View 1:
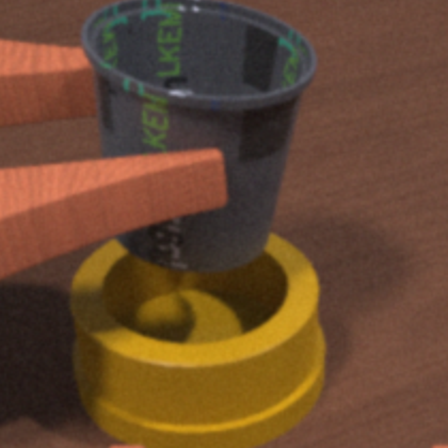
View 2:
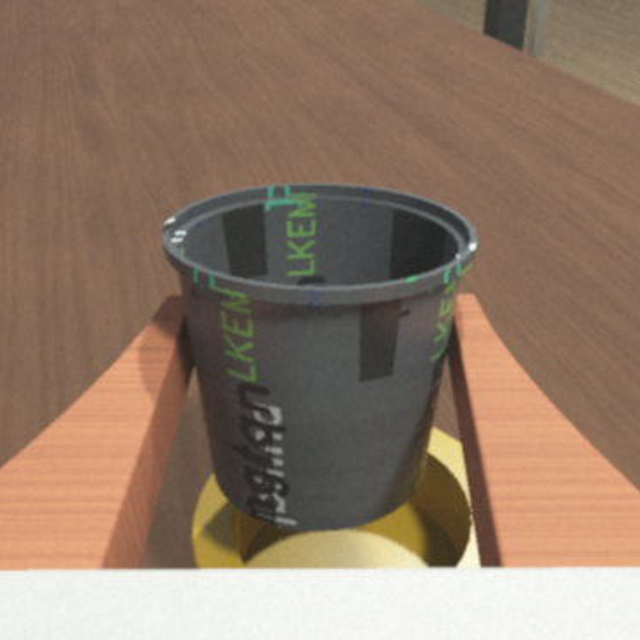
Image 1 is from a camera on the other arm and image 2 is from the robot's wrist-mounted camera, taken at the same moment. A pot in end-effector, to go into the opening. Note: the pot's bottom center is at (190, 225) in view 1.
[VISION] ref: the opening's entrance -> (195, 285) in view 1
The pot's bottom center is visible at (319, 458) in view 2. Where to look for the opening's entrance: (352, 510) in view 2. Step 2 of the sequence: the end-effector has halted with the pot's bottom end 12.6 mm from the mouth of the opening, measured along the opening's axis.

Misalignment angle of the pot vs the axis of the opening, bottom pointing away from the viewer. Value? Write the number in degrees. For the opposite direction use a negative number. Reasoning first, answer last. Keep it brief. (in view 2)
Bottom at (319, 458)
30 mm back along its center line: (321, 301)
If it were straight, that would be at (316, 311)
The difference has a component of 12.0 px away from the viewer
At about 3.45 px/mm, that's 12.0 / 3.45 = 3.5 mm
Its top leans asin(3.5 / 30) = 7° that way, so its bottom points toward the viewer
=> -7

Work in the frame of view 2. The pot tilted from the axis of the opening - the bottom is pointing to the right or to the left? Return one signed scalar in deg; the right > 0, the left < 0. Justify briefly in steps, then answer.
Bottom at (319, 458)
30 mm back along its center line: (321, 301)
If it were straight, that would be at (316, 311)
The difference has a component of 4.2 px to the right
At about 6.51 px/mm, that's 4.2 / 6.51 = 0.6 mm
Its top leans asin(0.6 / 30) = 1° that way, so its bottom points to the left
=> -1

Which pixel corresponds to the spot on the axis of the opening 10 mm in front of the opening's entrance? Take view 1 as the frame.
(193, 249)

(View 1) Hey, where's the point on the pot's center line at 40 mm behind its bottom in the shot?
(200, 54)

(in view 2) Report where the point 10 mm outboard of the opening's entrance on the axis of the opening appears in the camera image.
(352, 470)

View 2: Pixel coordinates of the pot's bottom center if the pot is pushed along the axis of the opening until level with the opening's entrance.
(321, 510)

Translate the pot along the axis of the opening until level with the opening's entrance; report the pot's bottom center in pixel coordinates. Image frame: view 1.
(194, 271)

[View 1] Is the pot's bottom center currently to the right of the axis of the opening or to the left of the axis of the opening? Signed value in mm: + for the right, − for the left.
-0.2

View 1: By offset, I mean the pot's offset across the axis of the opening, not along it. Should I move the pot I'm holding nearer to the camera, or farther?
I should move it nearer.
